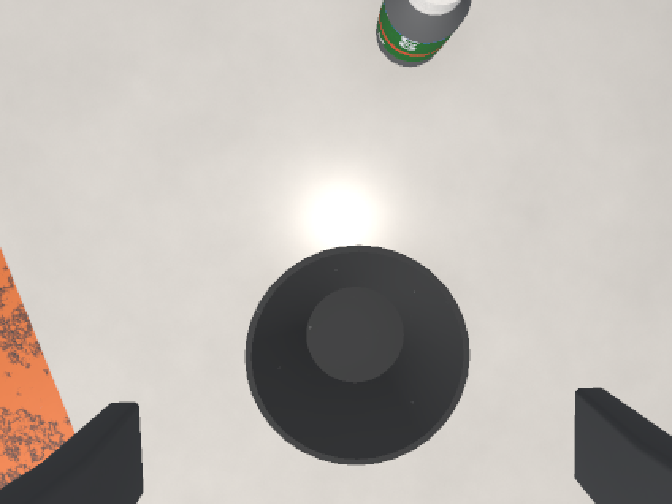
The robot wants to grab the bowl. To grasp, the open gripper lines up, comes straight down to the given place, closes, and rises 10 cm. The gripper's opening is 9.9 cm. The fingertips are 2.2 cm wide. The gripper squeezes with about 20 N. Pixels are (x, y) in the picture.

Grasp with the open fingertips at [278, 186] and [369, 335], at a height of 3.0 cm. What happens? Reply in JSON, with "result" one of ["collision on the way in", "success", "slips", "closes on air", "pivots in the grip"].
{"result": "pivots in the grip"}
